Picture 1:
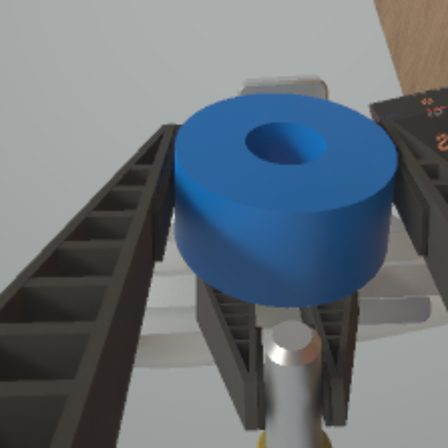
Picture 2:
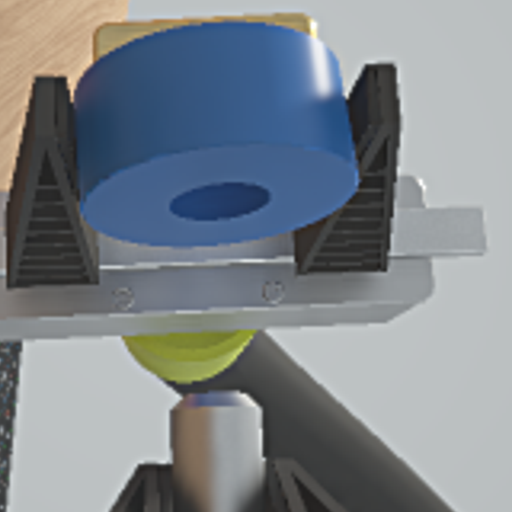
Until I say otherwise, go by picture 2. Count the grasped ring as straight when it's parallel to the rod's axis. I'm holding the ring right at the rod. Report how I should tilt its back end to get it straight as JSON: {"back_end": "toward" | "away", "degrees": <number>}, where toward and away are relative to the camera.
{"back_end": "toward", "degrees": 5}

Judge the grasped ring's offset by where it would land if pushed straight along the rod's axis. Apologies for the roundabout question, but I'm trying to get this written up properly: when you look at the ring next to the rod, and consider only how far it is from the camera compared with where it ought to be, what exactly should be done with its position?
Move it closer to the camera

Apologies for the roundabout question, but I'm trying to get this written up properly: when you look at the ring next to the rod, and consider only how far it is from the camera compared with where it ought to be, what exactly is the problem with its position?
It's too far from the camera

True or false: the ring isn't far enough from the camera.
False

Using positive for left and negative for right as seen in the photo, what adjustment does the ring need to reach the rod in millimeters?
+1.8 mm

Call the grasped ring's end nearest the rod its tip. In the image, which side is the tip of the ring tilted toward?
Right

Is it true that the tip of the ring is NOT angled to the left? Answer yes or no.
yes

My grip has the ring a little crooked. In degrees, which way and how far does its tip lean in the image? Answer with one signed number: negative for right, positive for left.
-4°
